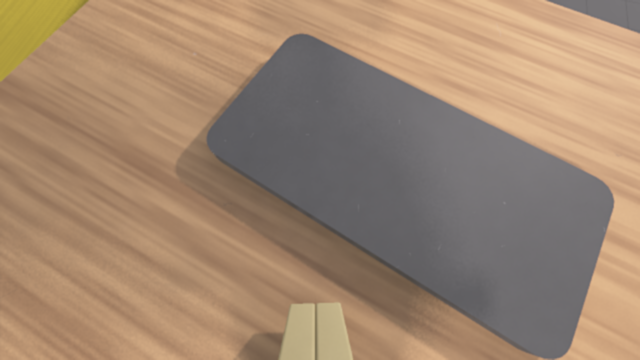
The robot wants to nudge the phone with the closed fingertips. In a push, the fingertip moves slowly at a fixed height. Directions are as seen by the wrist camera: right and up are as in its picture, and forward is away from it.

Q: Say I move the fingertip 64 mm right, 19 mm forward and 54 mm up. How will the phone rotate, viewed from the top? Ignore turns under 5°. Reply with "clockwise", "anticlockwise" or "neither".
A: anticlockwise
